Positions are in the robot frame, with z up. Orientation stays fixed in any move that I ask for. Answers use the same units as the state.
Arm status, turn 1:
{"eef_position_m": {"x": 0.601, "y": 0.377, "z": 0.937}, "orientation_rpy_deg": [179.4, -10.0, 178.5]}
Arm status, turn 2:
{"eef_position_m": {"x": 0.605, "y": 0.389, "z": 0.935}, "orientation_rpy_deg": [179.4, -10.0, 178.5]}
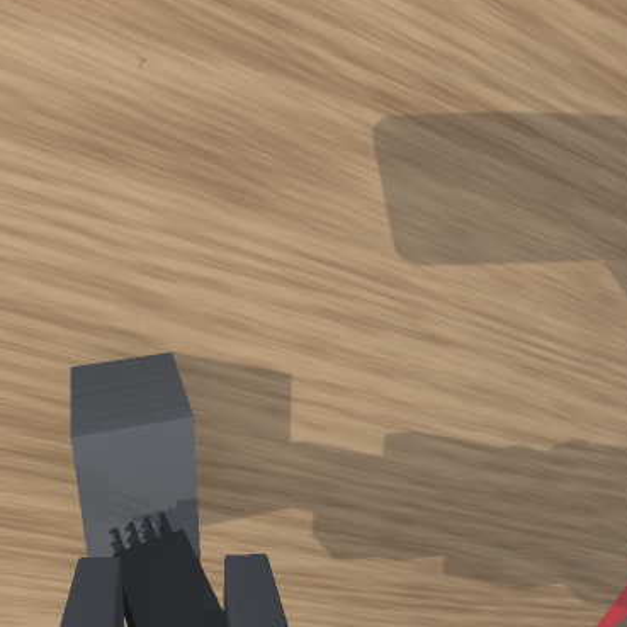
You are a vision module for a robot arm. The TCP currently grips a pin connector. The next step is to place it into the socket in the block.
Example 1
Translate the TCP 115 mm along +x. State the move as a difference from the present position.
{"x": 0.115, "y": 0.000, "z": 0.000}
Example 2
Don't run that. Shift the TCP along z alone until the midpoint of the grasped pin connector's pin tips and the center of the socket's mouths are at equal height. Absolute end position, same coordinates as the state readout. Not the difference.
{"x": 0.605, "y": 0.389, "z": 0.932}
